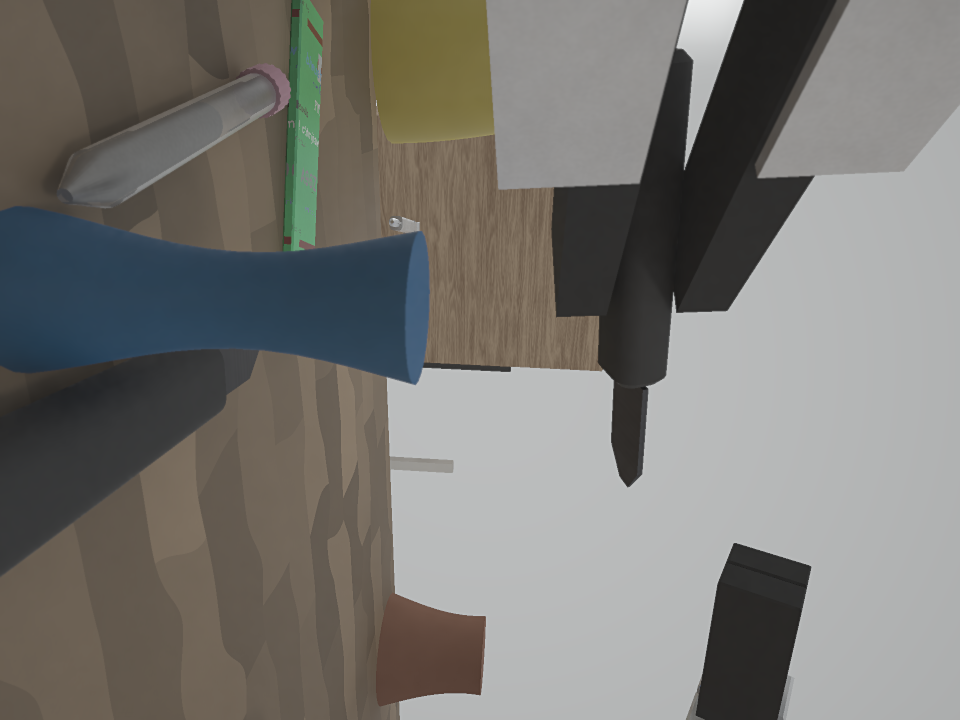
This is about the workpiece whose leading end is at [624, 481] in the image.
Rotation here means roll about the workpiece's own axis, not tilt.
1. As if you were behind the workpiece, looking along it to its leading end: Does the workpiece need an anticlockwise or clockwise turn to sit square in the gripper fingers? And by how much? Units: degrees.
Clockwise, 17 degrees
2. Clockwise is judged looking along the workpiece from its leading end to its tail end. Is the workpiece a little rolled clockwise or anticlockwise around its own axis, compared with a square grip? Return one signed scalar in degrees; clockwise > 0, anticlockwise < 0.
17
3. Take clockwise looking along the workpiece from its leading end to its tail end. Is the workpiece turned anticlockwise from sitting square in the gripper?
No
